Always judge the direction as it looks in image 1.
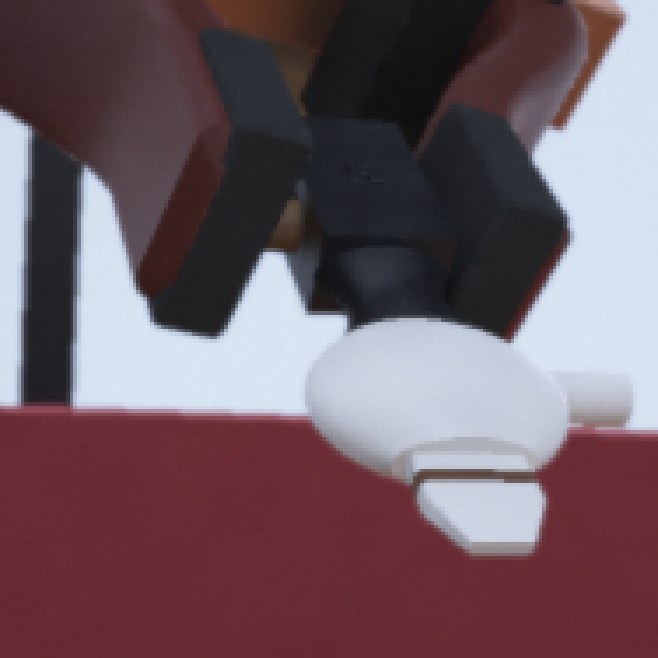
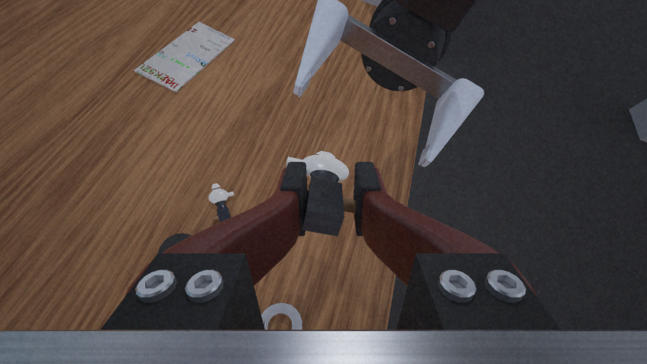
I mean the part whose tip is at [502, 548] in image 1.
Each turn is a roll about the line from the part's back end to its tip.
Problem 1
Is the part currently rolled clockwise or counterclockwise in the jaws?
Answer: counterclockwise
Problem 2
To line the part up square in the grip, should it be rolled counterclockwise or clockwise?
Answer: clockwise
